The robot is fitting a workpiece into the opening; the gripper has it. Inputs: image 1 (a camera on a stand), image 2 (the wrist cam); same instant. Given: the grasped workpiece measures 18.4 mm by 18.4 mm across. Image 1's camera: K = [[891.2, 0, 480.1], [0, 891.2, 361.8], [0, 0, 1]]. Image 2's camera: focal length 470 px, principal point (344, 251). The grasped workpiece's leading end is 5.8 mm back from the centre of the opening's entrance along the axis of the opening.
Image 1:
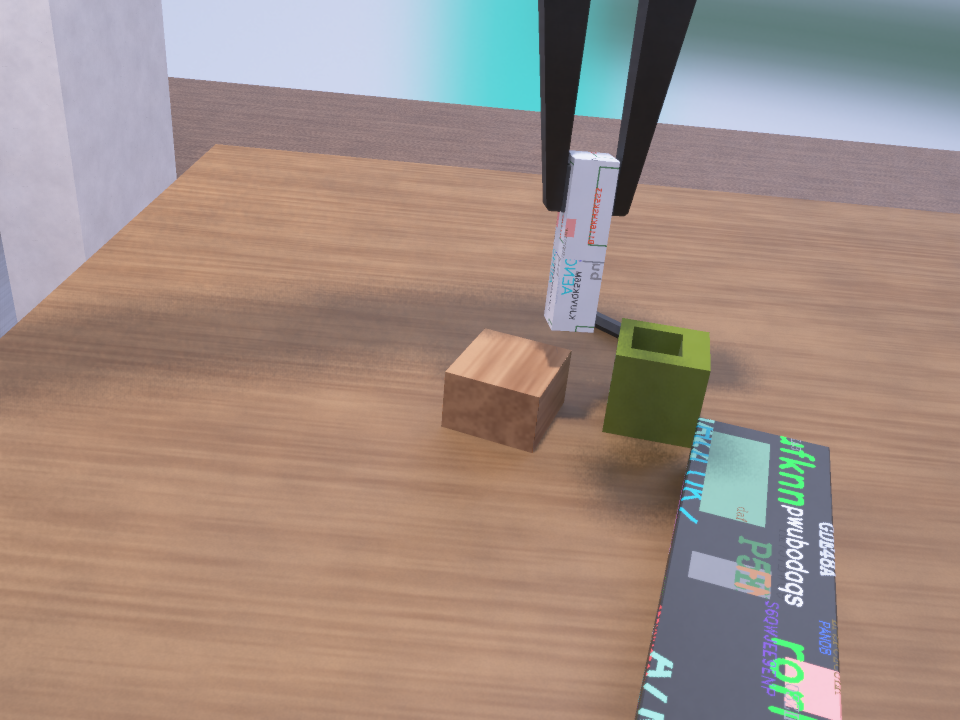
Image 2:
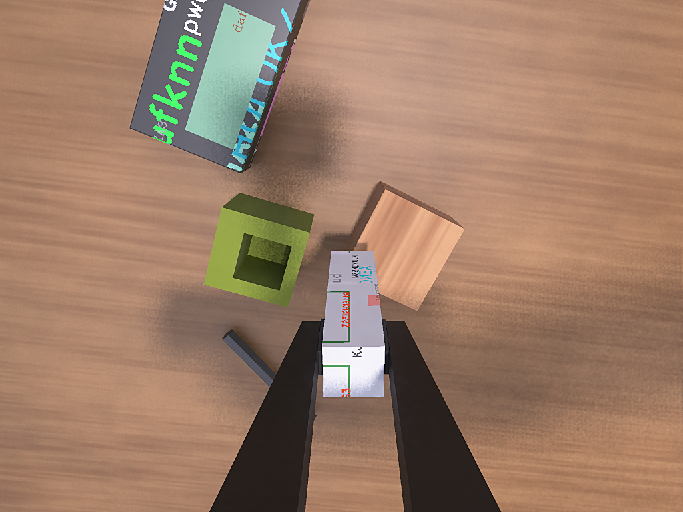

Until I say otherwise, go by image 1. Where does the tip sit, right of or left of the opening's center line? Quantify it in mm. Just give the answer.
left, 40 mm

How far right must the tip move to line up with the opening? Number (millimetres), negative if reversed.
40
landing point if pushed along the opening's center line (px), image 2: (352, 265)
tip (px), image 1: (568, 324)
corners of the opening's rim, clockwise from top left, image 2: (244, 232), (292, 246), (279, 290), (232, 277)

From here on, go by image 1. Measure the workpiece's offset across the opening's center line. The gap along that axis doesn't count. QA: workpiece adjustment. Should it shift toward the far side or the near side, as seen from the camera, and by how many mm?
Far side, 10 mm

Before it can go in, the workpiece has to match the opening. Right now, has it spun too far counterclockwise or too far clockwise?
counterclockwise

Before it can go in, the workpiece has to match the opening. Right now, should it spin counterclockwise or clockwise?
clockwise
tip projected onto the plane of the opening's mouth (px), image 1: (566, 336)
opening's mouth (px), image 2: (262, 262)

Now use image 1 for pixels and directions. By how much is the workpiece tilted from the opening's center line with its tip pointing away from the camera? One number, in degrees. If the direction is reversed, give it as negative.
-7

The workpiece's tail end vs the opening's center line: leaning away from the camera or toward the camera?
away
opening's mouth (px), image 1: (657, 341)
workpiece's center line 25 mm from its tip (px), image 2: (352, 296)
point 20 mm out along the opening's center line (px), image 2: (254, 277)
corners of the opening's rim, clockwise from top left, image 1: (634, 326), (682, 334), (682, 356), (631, 348)
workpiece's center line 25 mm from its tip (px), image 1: (576, 269)
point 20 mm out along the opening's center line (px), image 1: (665, 300)
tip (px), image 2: (352, 269)
